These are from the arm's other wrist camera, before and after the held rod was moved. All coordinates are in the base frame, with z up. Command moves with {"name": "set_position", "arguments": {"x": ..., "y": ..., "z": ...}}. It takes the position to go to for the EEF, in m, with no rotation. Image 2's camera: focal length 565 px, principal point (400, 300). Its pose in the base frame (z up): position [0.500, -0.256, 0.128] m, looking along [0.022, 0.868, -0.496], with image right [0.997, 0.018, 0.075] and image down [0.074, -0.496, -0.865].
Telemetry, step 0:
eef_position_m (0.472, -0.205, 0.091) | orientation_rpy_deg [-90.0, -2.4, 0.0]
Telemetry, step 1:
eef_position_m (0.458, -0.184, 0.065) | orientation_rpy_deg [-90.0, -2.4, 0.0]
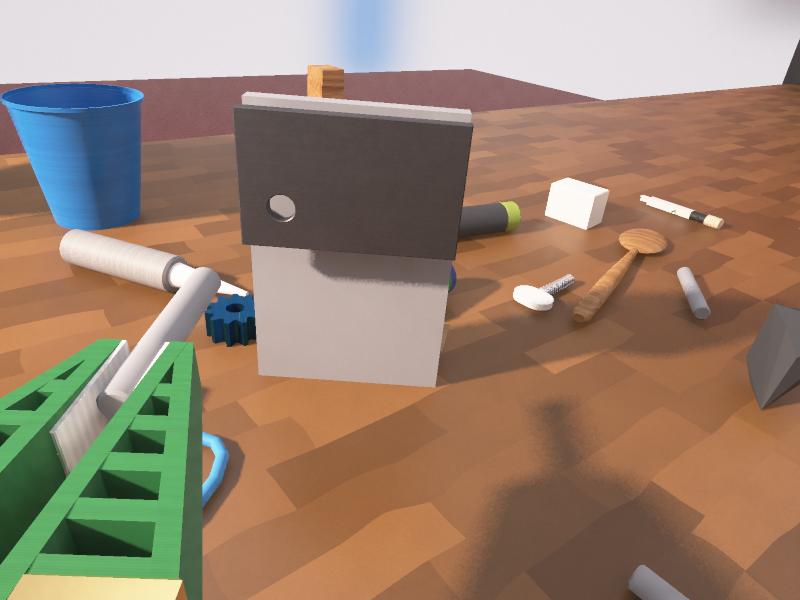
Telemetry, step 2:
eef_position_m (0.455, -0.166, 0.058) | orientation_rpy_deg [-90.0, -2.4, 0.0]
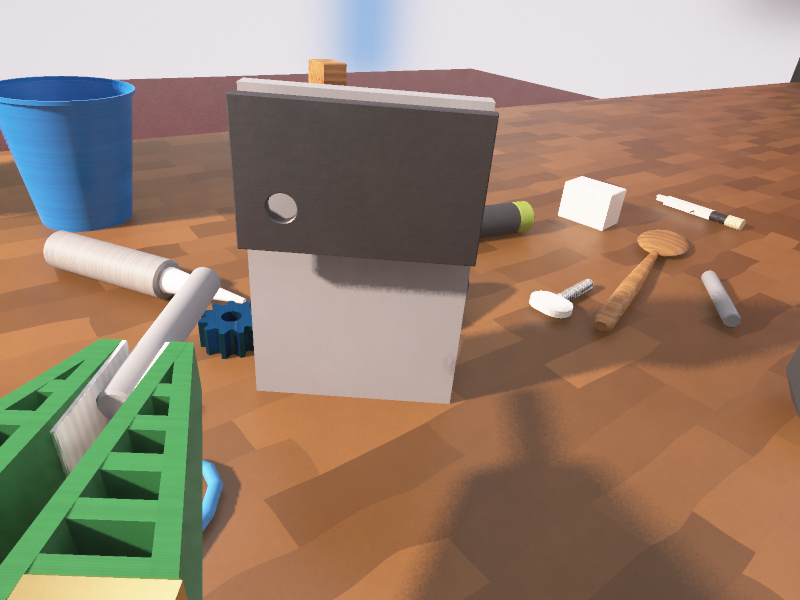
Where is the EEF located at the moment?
(0.455, -0.166, 0.058)
